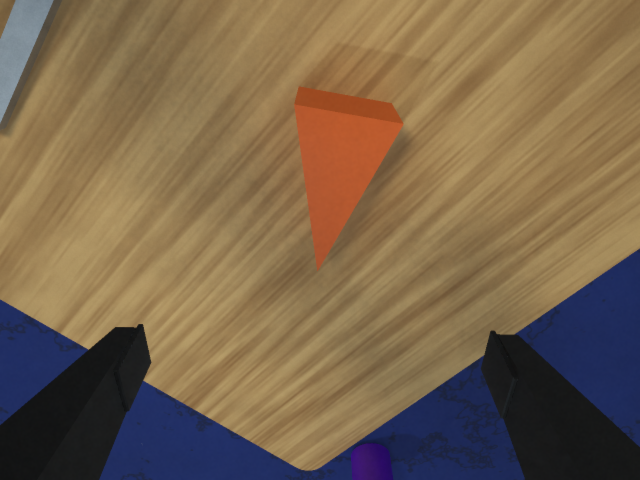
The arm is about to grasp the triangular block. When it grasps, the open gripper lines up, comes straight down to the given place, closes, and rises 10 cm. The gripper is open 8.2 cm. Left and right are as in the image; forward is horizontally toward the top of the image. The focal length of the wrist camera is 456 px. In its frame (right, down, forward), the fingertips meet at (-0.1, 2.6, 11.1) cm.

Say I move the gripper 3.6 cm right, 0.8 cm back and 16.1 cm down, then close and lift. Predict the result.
A finger hits the triangular block on the way in.

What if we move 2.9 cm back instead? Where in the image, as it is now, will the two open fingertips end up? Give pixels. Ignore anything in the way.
(167, 423) and (466, 429)

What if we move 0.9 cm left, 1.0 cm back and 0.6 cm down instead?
(129, 356) and (439, 362)

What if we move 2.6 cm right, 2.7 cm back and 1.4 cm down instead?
(265, 380) and (541, 386)

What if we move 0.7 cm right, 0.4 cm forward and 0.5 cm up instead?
(167, 345) and (523, 352)
